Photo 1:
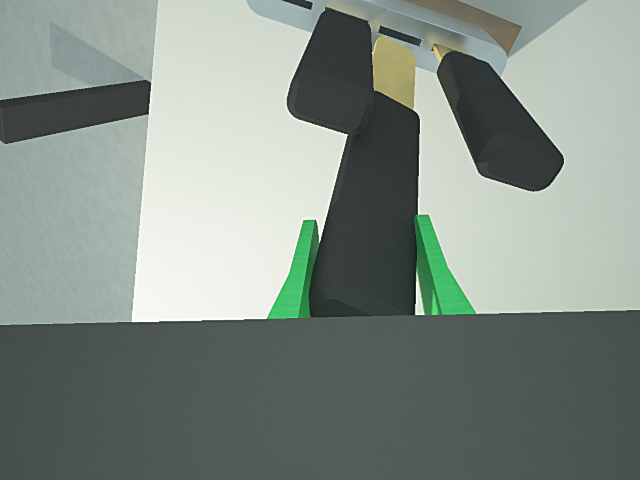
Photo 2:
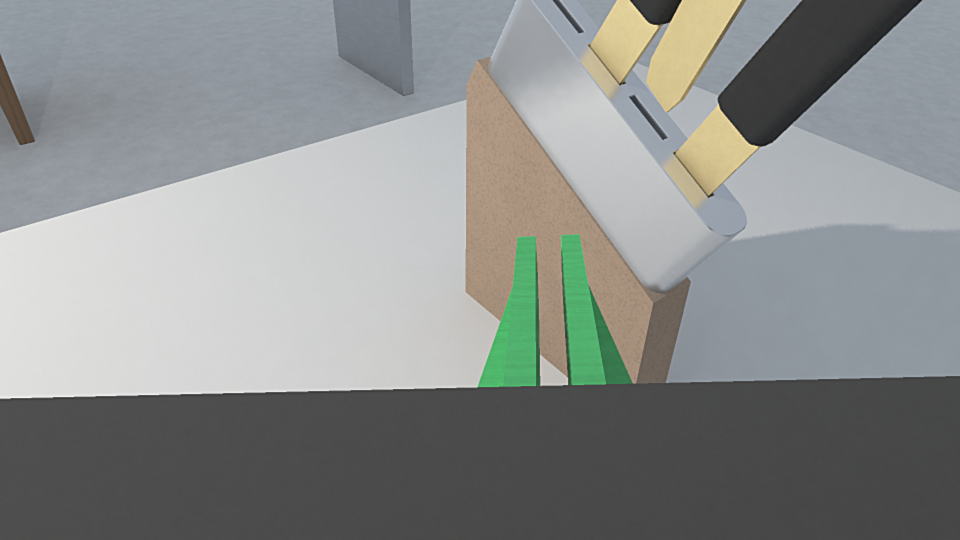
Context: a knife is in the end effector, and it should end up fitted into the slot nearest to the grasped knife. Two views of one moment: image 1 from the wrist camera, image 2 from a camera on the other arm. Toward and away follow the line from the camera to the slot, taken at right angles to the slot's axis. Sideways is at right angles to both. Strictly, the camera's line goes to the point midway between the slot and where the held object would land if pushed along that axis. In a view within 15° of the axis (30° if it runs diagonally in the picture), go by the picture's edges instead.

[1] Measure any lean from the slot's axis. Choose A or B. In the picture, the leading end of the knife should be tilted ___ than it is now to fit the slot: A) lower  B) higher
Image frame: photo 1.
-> A
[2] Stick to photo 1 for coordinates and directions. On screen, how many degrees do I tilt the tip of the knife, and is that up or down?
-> 6°, down
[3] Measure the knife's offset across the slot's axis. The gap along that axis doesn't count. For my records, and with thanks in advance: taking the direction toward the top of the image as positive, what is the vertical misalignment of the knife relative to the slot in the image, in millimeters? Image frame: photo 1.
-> -1 mm
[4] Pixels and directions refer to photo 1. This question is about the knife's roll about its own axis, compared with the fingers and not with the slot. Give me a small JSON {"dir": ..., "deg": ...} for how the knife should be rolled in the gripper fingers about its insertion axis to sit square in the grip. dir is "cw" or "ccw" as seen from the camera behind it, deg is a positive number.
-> {"dir": "ccw", "deg": 31}
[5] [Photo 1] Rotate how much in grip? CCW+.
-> +31°
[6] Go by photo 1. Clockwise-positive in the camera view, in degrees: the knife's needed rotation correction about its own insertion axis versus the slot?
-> -10°
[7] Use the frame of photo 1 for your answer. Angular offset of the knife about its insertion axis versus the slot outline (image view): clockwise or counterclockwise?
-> clockwise
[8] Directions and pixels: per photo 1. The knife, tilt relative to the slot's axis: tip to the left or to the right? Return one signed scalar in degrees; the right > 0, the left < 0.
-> 5
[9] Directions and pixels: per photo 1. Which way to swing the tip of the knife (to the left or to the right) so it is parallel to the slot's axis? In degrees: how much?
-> left, 5 degrees
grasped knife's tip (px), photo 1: (396, 44)
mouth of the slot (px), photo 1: (400, 36)
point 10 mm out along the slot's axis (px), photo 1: (401, 41)
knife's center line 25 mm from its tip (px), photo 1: (393, 68)
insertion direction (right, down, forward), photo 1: [0.08, -0.58, 0.81]
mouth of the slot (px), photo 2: (649, 116)
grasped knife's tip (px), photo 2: (656, 96)
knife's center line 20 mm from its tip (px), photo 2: (684, 48)
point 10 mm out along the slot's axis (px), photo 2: (665, 95)
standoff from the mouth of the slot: 8 mm
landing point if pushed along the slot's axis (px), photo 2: (643, 114)
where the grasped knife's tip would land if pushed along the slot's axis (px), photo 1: (395, 39)
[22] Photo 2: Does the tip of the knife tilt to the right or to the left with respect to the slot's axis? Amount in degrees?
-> right, 6 degrees
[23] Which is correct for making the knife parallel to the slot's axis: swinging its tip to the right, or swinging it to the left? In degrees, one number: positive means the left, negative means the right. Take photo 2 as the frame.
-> 6
